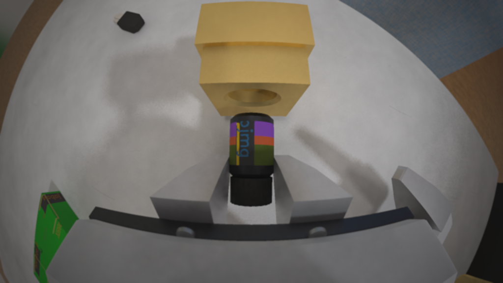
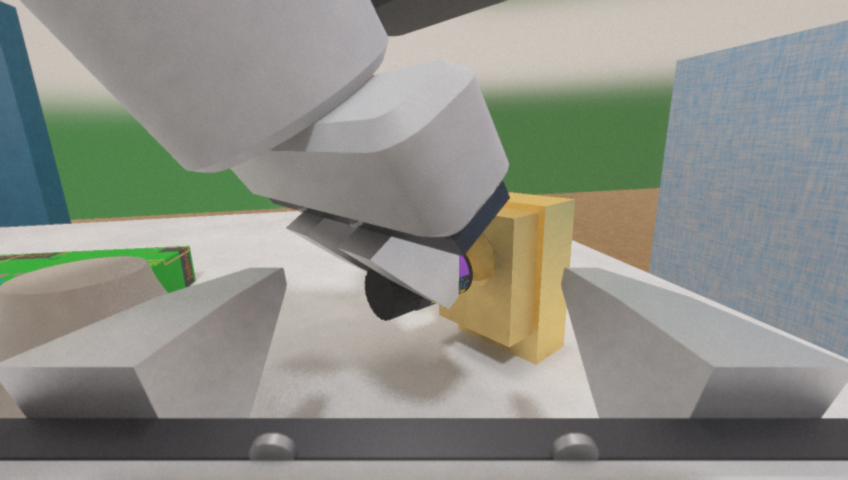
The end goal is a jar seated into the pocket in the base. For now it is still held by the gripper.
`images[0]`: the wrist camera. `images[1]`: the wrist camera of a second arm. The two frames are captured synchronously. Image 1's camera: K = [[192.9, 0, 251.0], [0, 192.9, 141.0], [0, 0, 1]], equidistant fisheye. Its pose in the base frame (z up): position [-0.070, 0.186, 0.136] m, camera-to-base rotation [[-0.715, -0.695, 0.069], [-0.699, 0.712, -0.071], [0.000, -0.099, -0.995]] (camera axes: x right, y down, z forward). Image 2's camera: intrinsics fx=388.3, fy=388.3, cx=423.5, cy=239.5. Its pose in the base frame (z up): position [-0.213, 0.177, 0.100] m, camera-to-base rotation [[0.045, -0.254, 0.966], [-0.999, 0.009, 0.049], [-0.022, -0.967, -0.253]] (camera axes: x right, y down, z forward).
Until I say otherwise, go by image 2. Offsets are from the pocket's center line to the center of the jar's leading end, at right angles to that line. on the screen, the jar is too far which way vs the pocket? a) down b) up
a
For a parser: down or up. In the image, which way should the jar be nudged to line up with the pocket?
up
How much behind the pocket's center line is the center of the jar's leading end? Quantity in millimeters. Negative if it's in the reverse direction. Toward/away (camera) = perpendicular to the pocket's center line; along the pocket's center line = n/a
+2
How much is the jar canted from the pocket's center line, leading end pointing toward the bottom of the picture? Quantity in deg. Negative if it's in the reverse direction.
0
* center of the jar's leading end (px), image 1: (252, 116)
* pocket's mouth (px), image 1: (252, 99)
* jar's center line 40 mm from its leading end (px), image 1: (251, 200)
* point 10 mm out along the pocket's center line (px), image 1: (252, 119)
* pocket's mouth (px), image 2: (470, 256)
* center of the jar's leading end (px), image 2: (457, 268)
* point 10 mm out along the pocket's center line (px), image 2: (454, 261)
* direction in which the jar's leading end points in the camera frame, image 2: [0.75, -0.19, 0.63]
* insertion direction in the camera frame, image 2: [0.75, -0.18, 0.64]
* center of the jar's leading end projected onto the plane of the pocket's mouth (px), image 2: (469, 264)
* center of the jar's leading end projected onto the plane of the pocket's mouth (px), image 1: (252, 101)
